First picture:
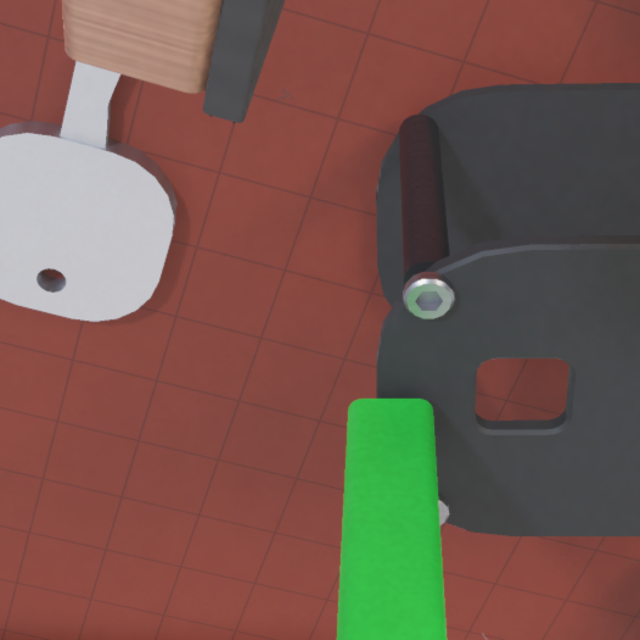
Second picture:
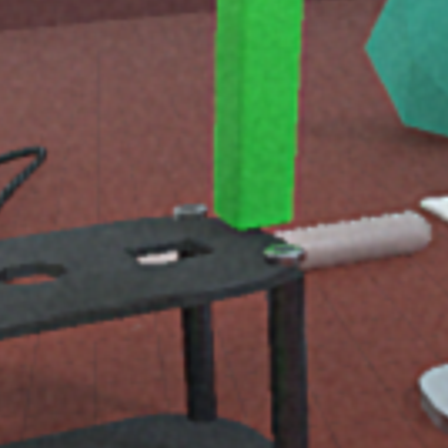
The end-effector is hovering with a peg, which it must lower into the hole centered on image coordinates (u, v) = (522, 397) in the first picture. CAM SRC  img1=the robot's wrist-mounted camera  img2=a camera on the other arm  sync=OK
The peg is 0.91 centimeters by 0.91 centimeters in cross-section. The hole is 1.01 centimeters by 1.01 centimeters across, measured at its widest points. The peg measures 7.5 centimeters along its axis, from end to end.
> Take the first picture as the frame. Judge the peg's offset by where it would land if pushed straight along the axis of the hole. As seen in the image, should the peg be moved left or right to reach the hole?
Right

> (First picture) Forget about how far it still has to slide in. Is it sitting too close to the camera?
No

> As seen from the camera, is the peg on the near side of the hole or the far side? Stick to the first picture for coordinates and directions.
far

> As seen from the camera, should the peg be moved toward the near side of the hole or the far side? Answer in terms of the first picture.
near

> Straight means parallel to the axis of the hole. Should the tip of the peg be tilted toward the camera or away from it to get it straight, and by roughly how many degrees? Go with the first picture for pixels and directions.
Toward the camera, 8°
